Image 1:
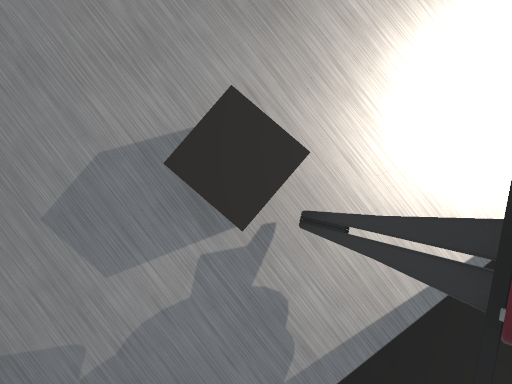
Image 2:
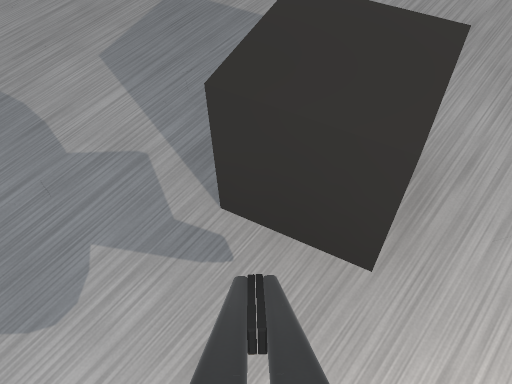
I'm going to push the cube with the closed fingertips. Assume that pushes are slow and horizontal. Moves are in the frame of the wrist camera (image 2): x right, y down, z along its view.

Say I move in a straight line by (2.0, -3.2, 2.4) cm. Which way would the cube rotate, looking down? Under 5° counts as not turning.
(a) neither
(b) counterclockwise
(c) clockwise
a

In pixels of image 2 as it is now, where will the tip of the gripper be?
(313, 176)
